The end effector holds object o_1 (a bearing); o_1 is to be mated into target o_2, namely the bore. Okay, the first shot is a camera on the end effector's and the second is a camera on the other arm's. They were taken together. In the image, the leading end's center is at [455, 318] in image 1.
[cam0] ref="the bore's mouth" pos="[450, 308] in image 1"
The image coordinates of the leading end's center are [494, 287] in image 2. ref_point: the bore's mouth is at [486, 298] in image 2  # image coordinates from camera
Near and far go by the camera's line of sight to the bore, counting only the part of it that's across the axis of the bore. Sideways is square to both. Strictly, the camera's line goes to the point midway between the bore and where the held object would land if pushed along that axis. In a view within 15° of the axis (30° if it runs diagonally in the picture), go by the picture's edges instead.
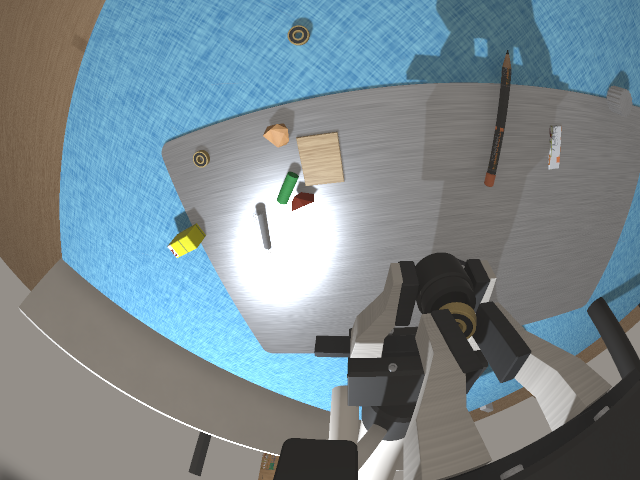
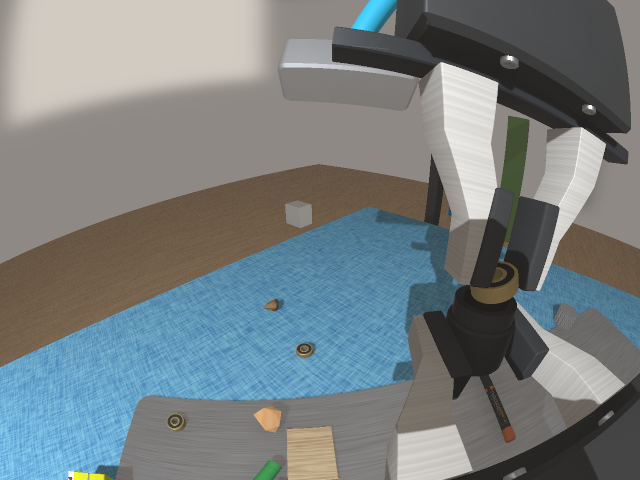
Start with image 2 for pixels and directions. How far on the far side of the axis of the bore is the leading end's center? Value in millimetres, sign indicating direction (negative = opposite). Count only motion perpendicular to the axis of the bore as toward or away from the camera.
0

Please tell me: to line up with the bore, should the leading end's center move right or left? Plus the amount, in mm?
left, 2 mm

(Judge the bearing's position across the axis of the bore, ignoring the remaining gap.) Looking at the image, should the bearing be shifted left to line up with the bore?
Yes

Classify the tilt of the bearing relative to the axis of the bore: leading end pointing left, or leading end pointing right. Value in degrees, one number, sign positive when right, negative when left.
16

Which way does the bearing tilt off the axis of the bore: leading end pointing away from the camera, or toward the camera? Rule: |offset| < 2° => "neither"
away

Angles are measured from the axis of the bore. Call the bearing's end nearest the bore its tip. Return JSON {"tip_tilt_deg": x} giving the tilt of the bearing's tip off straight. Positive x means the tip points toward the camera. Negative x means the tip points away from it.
{"tip_tilt_deg": -14}
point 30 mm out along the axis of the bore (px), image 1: [473, 368]
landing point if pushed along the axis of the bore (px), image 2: [491, 300]
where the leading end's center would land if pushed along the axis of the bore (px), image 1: [452, 311]
